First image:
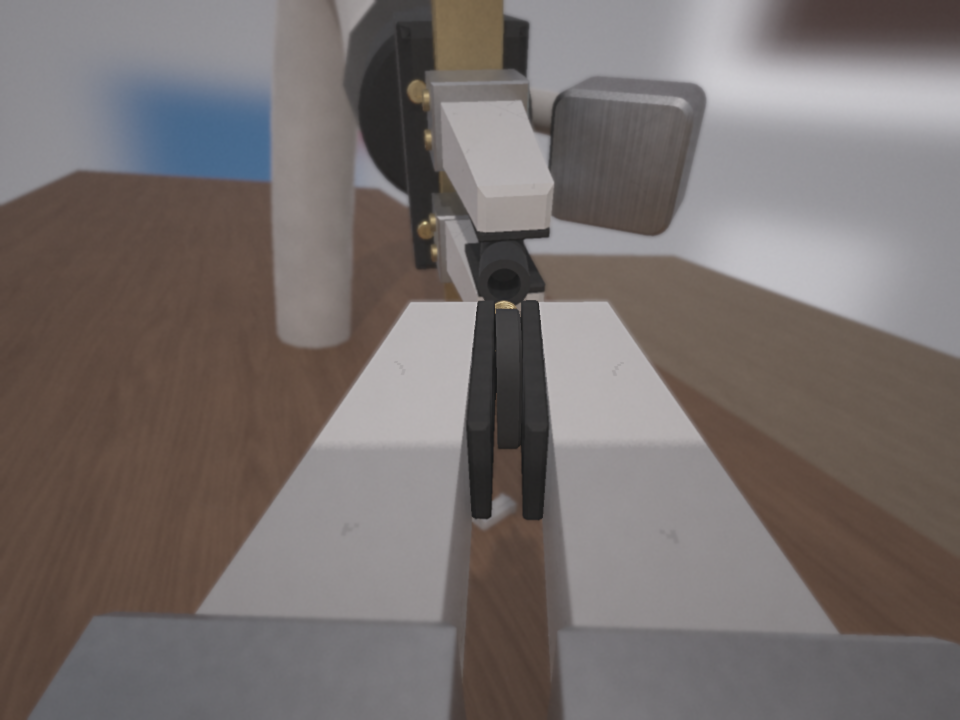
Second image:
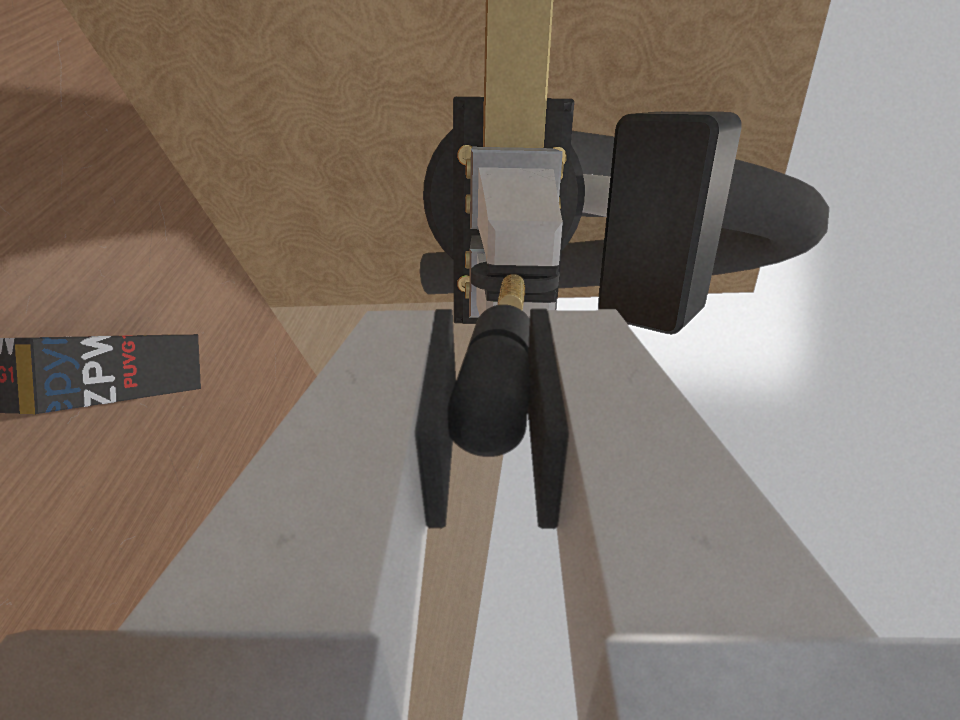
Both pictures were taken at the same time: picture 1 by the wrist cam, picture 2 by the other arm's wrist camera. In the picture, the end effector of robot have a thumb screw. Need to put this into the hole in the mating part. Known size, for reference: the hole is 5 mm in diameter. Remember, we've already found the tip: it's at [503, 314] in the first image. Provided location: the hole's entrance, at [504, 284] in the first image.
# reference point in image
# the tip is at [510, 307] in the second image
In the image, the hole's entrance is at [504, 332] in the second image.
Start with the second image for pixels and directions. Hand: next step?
It's lined up and straight, so push it straight in.
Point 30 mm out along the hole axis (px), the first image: [509, 399]
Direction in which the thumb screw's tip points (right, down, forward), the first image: [0.01, -0.52, 0.85]
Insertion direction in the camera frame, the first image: [0.02, -0.51, 0.86]
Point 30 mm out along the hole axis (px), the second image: [517, 269]
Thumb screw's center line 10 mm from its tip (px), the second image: [513, 286]
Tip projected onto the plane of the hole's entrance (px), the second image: [504, 333]
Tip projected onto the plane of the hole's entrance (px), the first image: [502, 283]
